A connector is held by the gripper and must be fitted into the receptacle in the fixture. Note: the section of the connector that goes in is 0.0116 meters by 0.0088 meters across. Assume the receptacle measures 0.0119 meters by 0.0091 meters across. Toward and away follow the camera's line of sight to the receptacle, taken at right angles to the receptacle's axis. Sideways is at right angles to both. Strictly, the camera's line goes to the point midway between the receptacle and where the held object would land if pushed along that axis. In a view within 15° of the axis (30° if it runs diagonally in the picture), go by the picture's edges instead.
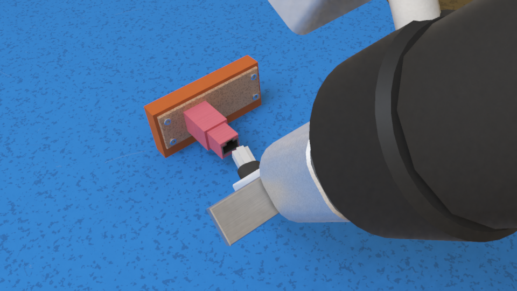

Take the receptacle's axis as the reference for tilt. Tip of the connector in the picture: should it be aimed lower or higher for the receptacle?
lower
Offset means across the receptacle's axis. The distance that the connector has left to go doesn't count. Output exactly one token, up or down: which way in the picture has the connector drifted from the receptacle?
up
